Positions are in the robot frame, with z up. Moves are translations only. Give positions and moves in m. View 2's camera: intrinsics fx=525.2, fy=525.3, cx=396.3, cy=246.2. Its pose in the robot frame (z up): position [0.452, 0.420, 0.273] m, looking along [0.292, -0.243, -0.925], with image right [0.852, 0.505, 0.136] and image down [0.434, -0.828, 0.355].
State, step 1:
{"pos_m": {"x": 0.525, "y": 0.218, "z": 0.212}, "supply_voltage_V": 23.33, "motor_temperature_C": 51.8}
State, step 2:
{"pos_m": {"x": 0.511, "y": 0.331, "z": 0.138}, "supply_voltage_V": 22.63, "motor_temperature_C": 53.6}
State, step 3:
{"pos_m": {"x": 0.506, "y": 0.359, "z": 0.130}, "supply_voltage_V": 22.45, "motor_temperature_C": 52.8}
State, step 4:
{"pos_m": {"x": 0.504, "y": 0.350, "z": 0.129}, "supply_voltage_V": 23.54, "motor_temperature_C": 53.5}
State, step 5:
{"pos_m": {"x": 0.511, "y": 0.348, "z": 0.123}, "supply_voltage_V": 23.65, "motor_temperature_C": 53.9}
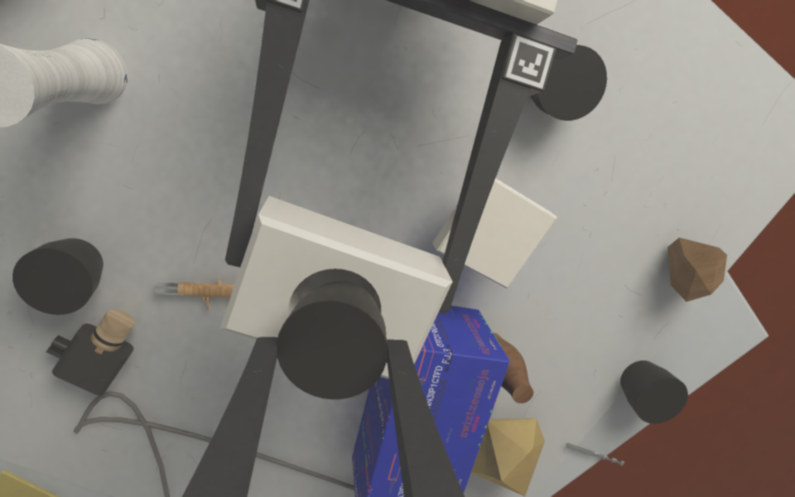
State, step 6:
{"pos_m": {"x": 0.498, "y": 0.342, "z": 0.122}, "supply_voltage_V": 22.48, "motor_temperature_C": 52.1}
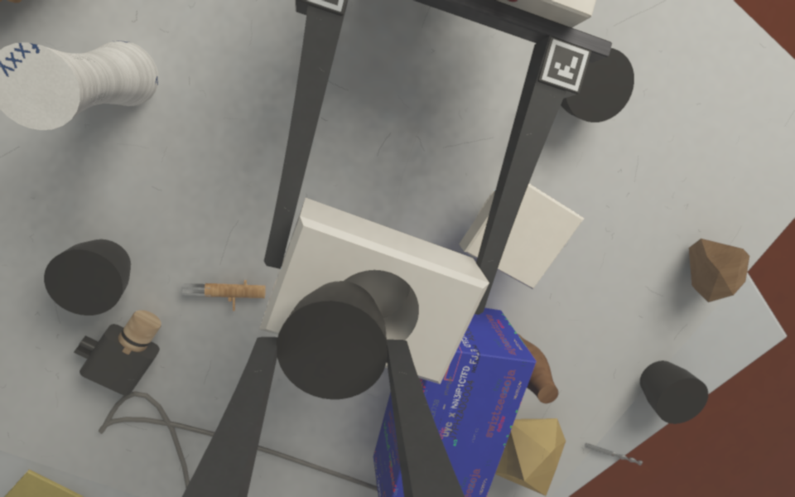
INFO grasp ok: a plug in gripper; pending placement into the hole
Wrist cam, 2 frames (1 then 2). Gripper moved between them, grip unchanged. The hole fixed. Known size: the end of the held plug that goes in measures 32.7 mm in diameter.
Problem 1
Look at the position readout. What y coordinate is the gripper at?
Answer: 0.342
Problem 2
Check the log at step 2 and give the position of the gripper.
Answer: {"x": 0.511, "y": 0.331, "z": 0.138}
